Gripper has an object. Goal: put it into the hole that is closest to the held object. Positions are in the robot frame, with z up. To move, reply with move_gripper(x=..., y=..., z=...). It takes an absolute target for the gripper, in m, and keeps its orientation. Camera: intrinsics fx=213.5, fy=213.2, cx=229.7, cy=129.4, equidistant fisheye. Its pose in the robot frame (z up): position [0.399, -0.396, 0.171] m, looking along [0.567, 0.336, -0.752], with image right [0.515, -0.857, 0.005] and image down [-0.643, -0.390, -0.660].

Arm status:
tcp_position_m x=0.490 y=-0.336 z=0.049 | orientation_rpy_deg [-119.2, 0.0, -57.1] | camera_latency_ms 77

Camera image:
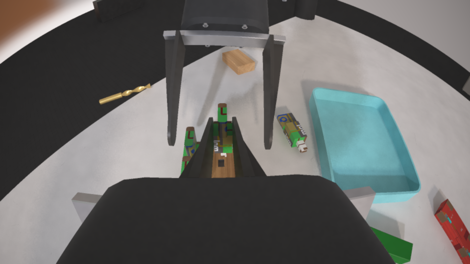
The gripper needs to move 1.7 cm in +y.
move_gripper(x=0.490, y=-0.319, z=0.049)

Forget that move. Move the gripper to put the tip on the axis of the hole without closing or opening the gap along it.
move_gripper(x=0.485, y=-0.337, z=0.049)

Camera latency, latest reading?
77 ms
